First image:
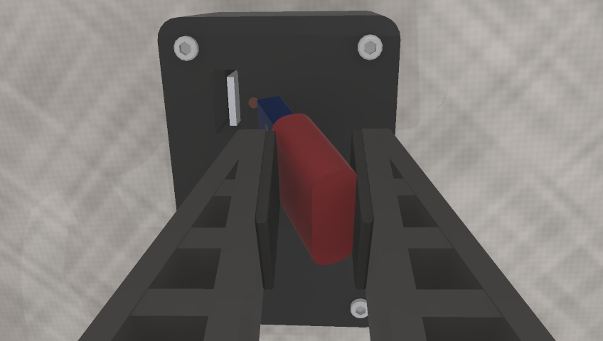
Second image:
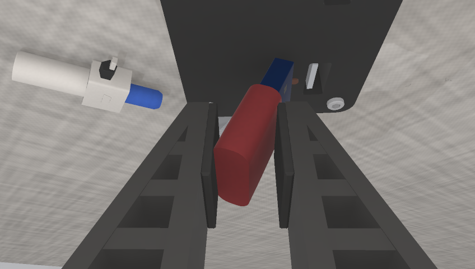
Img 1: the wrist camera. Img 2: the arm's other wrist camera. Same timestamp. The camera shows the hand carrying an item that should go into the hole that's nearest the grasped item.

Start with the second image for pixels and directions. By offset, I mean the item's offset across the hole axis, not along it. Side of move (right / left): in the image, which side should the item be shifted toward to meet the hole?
Right
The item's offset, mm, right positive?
-7.7 mm
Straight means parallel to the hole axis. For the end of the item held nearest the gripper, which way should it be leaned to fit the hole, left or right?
right
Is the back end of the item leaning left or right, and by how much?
Left, 21°
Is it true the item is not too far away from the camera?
Yes
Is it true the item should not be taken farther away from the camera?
No
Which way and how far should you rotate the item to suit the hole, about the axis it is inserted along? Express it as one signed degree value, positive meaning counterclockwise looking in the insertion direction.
-3°
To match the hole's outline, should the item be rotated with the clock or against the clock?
with
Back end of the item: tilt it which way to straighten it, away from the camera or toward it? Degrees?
Away from the camera, 19°
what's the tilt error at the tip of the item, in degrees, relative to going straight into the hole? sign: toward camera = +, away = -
-19°
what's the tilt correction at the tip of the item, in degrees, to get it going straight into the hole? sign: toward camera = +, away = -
+19°
